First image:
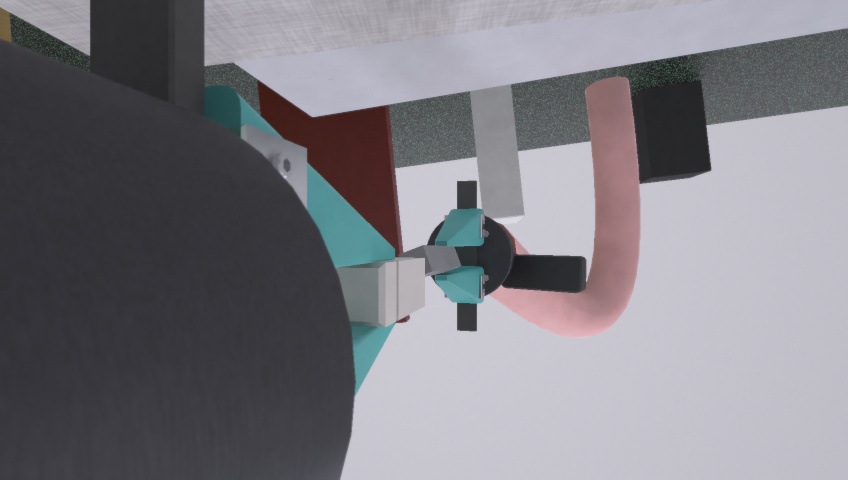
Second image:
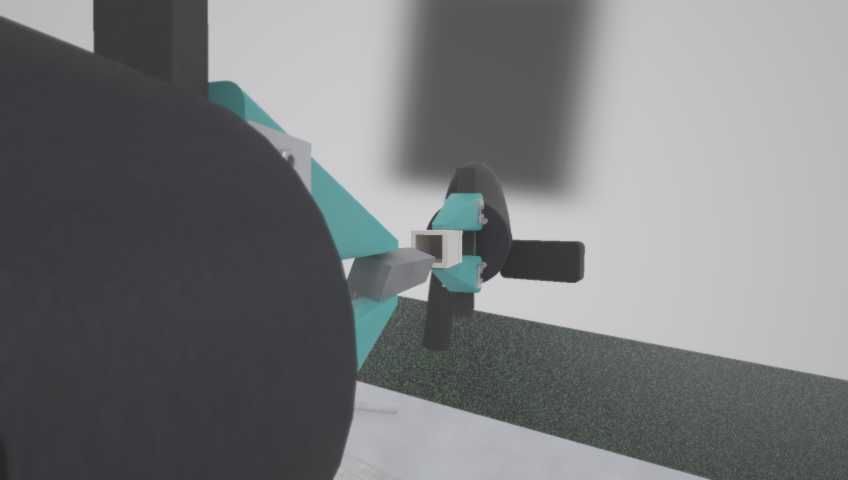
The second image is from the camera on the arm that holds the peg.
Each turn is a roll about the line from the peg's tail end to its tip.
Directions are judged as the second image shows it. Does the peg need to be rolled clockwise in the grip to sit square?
no
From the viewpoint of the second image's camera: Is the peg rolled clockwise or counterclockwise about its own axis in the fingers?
clockwise
